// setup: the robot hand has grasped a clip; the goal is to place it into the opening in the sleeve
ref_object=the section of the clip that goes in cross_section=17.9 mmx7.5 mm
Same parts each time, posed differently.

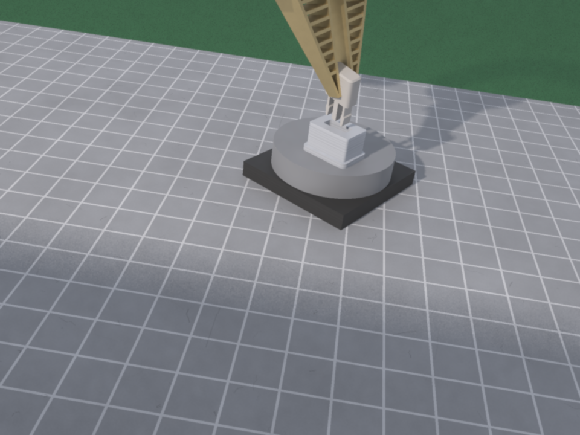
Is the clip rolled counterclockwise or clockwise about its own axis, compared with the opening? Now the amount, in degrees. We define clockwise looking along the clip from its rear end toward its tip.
clockwise, 8 deg
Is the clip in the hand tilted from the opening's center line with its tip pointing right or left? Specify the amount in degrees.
0 deg
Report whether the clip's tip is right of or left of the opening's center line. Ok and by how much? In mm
left, 1.3 mm
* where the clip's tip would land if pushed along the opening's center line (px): (336, 124)

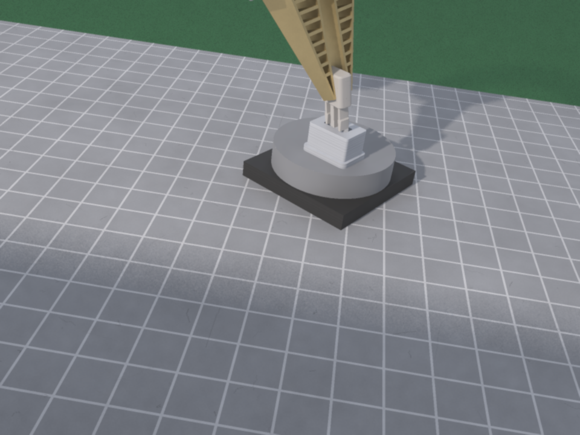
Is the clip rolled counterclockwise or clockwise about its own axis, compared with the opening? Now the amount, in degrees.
clockwise, 16 deg
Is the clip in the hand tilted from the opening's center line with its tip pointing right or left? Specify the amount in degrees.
right, 10 deg
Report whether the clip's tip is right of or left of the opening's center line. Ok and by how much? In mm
left, 0.7 mm
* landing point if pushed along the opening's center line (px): (336, 127)

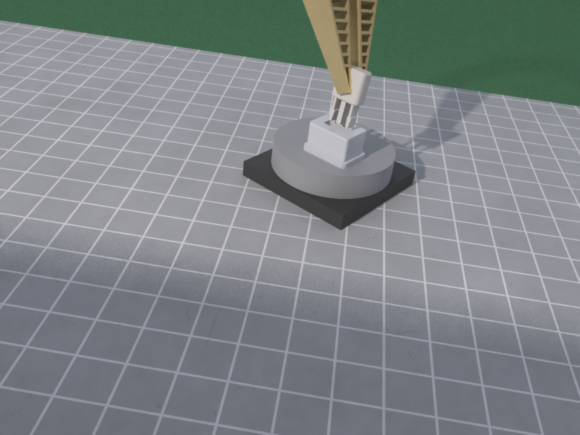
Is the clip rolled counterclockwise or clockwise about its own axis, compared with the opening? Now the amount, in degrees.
clockwise, 3 deg
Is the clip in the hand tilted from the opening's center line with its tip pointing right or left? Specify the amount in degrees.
left, 5 deg
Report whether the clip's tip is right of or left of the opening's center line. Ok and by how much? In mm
right, 1.8 mm
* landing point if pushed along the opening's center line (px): (340, 127)

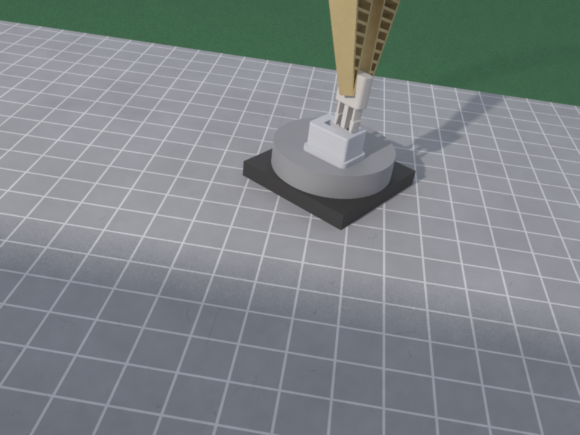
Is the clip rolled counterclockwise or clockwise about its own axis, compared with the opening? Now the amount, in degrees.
clockwise, 9 deg
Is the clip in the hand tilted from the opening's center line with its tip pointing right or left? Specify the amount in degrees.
left, 2 deg
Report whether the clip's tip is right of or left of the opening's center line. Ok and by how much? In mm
right, 5.3 mm
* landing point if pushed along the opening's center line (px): (345, 129)

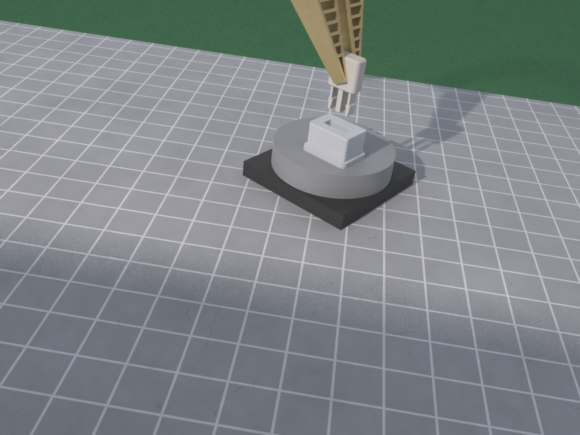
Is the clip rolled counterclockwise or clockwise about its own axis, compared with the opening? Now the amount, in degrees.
0 deg
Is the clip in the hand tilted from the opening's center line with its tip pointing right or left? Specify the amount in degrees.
0 deg
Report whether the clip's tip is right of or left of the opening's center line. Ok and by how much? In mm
0.0 mm
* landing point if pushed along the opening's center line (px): (338, 125)

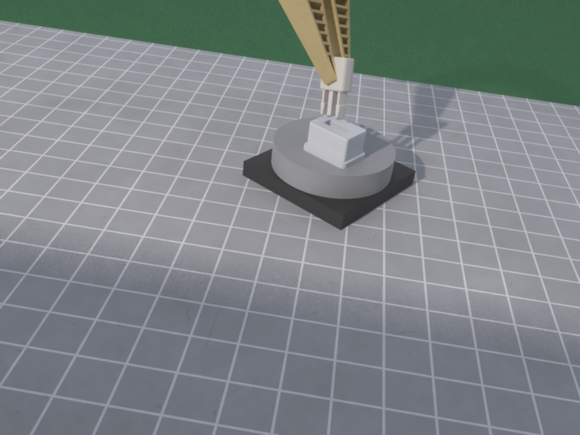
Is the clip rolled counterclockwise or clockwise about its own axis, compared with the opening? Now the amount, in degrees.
clockwise, 10 deg
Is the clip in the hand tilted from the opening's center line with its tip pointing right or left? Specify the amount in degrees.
right, 3 deg
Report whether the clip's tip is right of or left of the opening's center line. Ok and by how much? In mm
left, 4.8 mm
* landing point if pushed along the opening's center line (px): (331, 122)

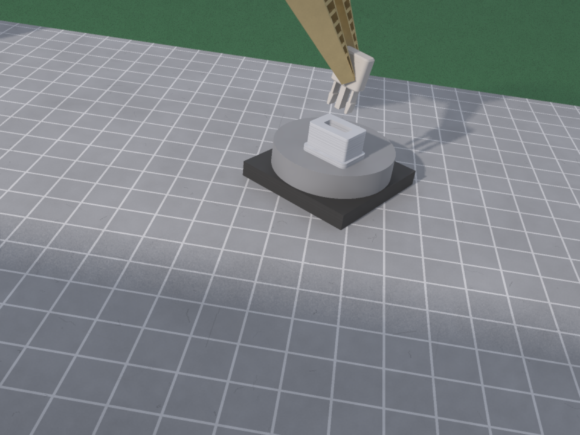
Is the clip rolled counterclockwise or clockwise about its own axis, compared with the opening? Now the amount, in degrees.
counterclockwise, 2 deg
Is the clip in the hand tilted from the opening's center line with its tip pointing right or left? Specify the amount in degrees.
left, 9 deg
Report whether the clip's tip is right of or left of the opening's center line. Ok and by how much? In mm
left, 1.1 mm
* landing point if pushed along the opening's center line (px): (335, 128)

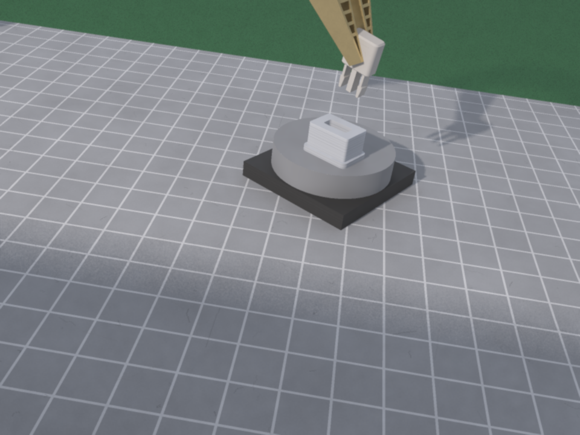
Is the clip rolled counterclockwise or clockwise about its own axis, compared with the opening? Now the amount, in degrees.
0 deg
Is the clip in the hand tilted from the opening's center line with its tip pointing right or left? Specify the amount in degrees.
left, 7 deg
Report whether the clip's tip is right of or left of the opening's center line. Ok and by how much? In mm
right, 4.6 mm
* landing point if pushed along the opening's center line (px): (344, 129)
